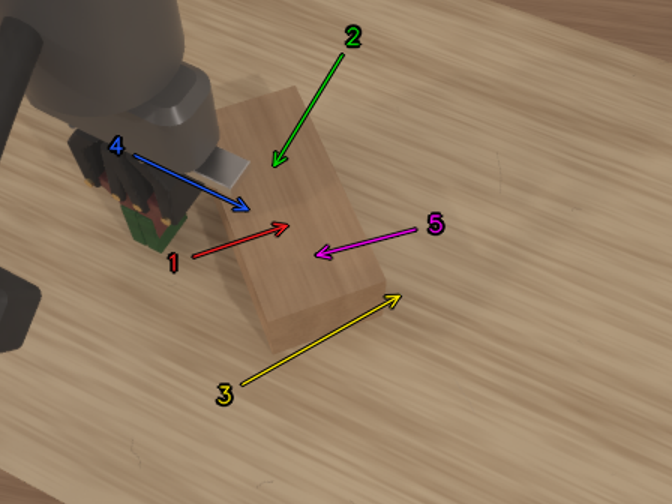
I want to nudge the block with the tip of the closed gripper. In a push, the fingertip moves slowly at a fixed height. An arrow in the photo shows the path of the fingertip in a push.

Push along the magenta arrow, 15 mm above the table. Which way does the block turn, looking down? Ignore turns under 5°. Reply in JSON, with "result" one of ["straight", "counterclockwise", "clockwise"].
{"result": "clockwise"}
